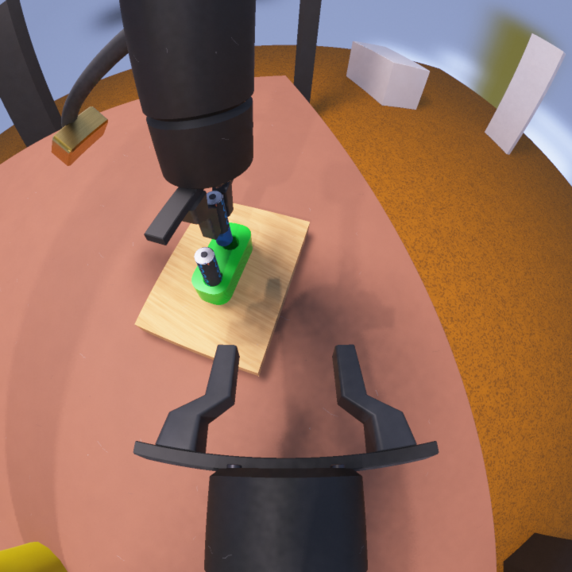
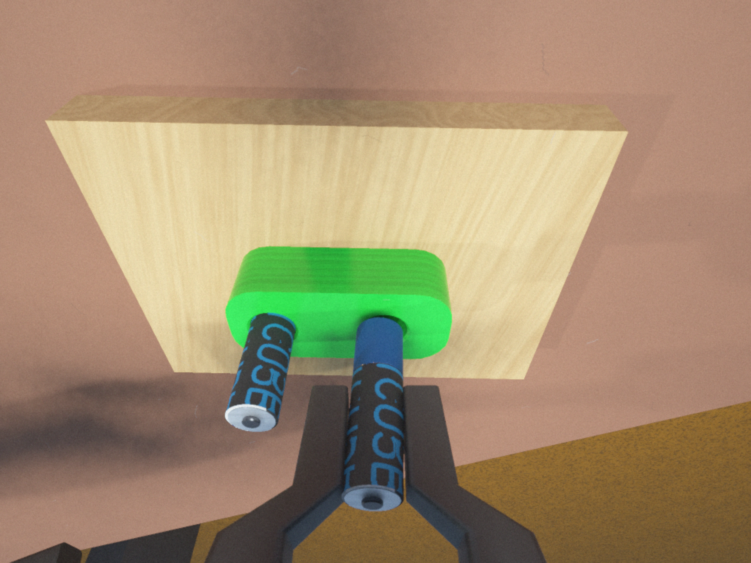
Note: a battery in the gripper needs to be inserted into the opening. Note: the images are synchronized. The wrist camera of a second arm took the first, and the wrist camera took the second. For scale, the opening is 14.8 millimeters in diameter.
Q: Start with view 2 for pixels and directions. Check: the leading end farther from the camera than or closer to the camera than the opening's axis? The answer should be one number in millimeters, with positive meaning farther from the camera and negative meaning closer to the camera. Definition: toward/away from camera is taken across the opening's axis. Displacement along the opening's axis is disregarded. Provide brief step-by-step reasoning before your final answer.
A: View 2: leading end at [379, 332], opening at [384, 331]
View 1: leading end at [224, 239], opening at [230, 242]
Let g be the gap along the axis, d the offset away from view 2's camera, and s the offset to the right in view 2
s ≈ -1.5 mm
In view 2 it looks 0.1 mm out along the axis: 0.77 g + 0.64 d = 0.1
In view 1 it looks 3.3 mm out along the axis: 0.61 g - 0.42 d + 0.67 s = 3.3
Solving: g = 3.9 mm, d = -4.6 mm
Final answer: -4.6

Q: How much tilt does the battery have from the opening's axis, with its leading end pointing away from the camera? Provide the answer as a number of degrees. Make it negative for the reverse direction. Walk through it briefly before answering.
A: If it were straight, the battery would be seen about 50° from end-on
It's seen about 49° from end-on
Its rear end leans 50 - 49 = 1° closer to the camera, so its leading end points farther from the camera
Final answer: 1

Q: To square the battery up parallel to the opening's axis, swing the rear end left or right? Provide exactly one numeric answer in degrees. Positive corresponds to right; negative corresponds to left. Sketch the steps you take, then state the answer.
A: Leading end at [379, 332]
50 mm back along its center line: [372, 500]
If it were straight, that would be at [377, 502]
The difference has a component of 4.9 px left
At about 4.38 px/mm, that's 4.9 / 4.38 = 1.1 mm
Its rear end leans asin(1.1 / 50) = 1° that way, so its leading end points right
Final answer: 1
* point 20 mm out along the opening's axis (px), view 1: [227, 227]
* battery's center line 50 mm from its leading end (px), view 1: [212, 197]
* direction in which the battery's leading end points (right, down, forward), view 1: [-0.02, 0.44, 0.90]
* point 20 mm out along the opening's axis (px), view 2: [384, 385]
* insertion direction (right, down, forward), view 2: [0.02, -0.70, 0.72]
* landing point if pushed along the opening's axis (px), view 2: [379, 322]
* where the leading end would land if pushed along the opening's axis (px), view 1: [225, 242]

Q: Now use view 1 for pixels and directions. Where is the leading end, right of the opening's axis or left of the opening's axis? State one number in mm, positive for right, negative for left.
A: -4.6

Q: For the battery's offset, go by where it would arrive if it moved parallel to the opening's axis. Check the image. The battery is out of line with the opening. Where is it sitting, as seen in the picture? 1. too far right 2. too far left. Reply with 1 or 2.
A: 2

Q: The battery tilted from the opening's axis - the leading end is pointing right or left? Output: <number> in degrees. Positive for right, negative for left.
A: 2
